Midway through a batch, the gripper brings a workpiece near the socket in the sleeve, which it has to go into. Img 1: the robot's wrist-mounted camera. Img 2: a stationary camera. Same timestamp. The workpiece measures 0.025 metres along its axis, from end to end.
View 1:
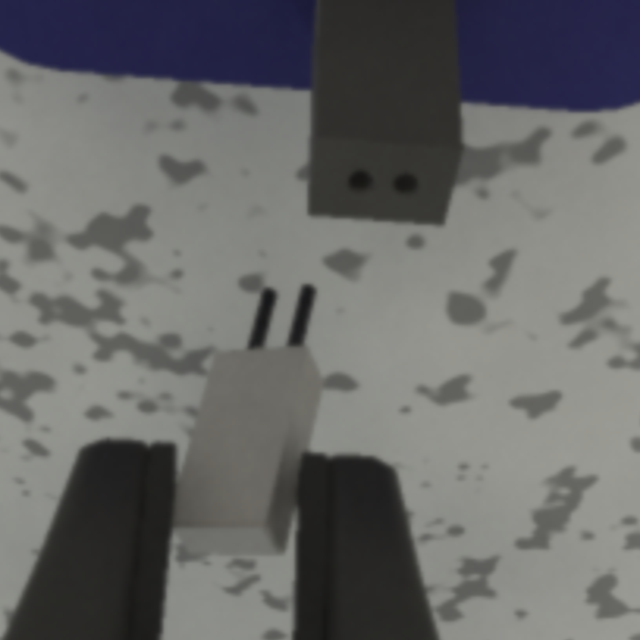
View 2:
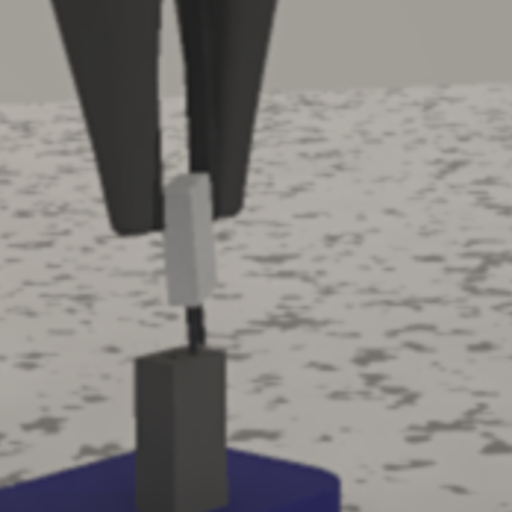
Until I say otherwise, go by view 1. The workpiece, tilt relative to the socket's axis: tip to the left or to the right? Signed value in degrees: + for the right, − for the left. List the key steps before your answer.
Tip at (289,291)
20 mm back along its center line: (238,489)
If it were straight, that would be at (280,487)
The difference has a component of 42.9 px to the left
At about 13.1 px/mm, that's 42.9 / 13.1 = 3.3 mm
Its tail end leans asin(3.3 / 20) = 9° that way, so its tip points to the right
Answer: 9

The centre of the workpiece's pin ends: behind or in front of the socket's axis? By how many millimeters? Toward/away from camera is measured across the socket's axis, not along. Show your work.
View 1: tip at (289,291), socket at (382,183)
View 2: tip at (197,349), socket at (179,354)
Let g be the gap along the axis, d the offset away from view 1's camera, and s the offset to the right in view 1
s ≈ -7.4 mm
In view 1 it looks 8.2 mm out along the axis: 0.66 g + 0.75 d + 0.04 s = 8.2
In view 2 it looks 0.7 mm out along the axis: 0.98 g - 0.13 d + 0.18 s = 0.7
Solving: g = 3.2 mm, d = 8.5 mm
Answer: Behind, 8.5 mm

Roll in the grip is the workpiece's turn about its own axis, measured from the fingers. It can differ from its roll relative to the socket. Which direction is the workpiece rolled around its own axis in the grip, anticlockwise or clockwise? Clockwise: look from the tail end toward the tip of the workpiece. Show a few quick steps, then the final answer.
Across its tip, its midline runs from (262,293) to (316,289)
Square in the fingers, that would run from (261,285) to (317,296)
So it's rolled about 23° anticlockwise
Answer: Anticlockwise

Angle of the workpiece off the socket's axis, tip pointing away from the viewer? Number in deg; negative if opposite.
-2

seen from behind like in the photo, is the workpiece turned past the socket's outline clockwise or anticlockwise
anticlockwise

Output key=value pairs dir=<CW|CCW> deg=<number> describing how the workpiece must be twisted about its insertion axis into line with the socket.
dir=CW deg=23

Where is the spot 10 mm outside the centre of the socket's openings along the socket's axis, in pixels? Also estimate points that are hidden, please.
(383,277)

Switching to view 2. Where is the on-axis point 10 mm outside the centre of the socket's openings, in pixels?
(179,287)

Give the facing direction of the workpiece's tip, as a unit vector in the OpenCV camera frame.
[0.13, 0.93, 0.33]

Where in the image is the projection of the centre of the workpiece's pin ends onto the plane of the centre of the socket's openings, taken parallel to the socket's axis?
(197,371)

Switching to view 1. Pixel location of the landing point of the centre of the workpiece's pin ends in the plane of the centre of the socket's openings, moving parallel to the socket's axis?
(290,263)

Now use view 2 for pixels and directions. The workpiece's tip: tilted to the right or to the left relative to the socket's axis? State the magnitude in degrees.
Right, 4°

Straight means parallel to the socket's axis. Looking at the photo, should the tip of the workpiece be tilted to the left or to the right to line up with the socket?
To the left.
